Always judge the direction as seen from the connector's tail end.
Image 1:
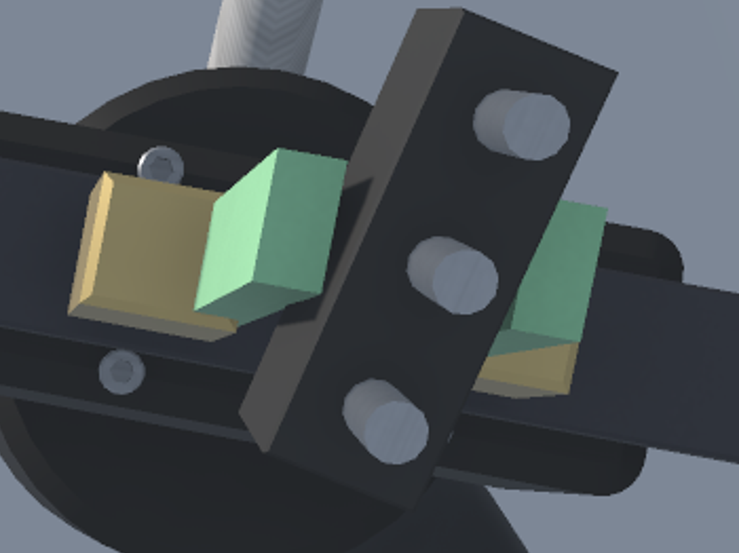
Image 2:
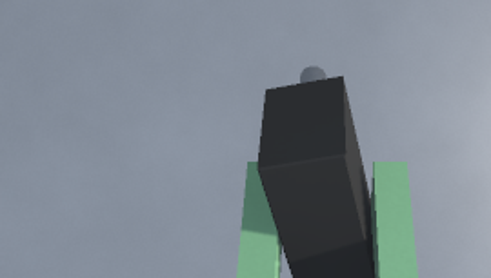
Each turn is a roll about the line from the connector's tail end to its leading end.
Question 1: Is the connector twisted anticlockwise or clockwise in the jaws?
Anticlockwise
